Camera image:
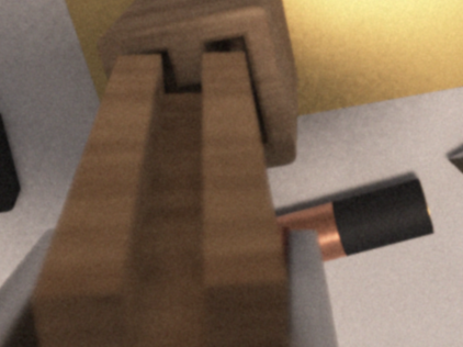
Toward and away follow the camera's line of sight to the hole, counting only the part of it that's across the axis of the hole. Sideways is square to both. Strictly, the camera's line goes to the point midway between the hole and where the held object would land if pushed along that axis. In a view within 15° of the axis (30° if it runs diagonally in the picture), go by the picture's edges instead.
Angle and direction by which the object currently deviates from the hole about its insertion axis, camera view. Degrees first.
11° clockwise
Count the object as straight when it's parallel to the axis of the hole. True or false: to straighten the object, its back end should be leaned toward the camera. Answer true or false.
false
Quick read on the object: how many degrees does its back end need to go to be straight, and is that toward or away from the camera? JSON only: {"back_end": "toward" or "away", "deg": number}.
{"back_end": "away", "deg": 3}
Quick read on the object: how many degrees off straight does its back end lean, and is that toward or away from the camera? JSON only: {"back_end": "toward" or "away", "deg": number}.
{"back_end": "toward", "deg": 3}
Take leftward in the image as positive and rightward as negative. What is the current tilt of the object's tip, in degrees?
6°
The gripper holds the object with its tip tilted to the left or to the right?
The tip is tilted to the left.
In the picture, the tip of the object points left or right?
left
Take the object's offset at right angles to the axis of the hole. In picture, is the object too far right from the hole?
No
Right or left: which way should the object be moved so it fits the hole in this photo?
right
